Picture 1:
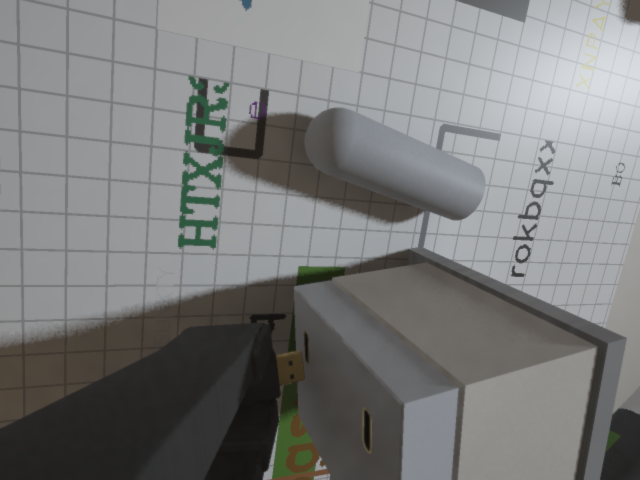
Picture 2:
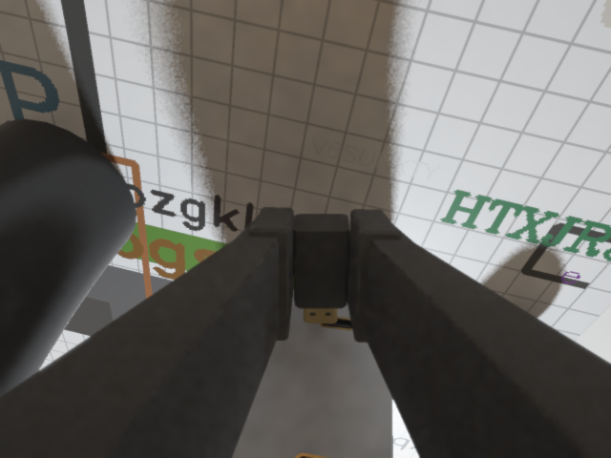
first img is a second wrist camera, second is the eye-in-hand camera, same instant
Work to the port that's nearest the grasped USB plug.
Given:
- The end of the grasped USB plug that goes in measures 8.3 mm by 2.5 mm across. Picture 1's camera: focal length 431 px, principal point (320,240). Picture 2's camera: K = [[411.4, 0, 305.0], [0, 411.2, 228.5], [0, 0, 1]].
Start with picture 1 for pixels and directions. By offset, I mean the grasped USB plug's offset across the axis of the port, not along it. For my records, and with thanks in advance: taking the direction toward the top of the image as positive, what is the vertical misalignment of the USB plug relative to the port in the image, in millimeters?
-4 mm

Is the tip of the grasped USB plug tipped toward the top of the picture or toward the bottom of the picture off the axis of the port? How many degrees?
down, 1°

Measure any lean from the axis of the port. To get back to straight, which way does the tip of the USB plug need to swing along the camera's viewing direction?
Away from the camera

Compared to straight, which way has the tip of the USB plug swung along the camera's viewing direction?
Toward the camera

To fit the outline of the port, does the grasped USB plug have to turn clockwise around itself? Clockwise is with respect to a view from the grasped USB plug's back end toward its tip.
yes

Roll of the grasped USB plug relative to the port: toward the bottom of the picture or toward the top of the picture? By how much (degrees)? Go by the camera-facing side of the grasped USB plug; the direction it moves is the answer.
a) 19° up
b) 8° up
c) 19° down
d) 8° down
b
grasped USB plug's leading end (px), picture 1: (302,365)
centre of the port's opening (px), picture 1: (306,347)
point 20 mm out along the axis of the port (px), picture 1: (229,364)
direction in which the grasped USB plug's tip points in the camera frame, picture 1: [0.96, -0.13, 0.25]
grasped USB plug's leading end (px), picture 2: (320,320)
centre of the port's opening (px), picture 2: (337,322)
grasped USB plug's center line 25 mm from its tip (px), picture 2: (321,234)
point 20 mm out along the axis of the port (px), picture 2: (342,263)
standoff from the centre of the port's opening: 2 mm
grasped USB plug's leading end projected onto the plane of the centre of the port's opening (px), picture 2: (320,324)
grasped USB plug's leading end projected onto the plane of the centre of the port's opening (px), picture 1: (308,363)

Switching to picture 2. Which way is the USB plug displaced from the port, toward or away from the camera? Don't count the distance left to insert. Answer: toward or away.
toward

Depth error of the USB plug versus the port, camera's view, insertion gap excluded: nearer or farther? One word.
nearer

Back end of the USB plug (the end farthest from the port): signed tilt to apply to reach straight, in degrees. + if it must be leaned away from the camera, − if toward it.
-6°
